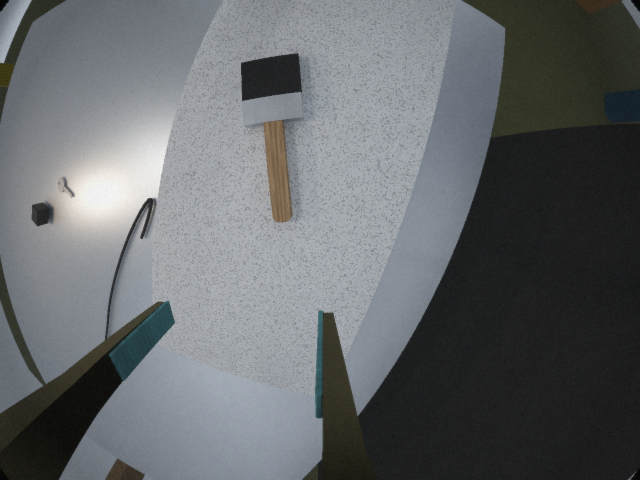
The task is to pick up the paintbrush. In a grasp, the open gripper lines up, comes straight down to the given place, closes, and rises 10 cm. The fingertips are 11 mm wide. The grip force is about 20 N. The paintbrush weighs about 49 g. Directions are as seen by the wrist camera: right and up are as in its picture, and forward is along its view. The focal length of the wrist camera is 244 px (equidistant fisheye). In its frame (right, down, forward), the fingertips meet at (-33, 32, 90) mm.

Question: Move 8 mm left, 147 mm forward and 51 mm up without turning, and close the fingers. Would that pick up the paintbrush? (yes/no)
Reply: yes

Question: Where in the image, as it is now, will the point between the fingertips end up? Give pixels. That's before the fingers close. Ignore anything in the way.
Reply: (278, 220)

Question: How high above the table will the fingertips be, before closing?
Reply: 8 mm

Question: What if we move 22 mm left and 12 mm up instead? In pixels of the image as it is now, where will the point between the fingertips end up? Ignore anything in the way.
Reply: (187, 286)

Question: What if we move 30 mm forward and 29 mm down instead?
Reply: (259, 352)

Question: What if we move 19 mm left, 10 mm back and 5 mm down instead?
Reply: (186, 333)

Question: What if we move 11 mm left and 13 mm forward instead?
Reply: (223, 308)
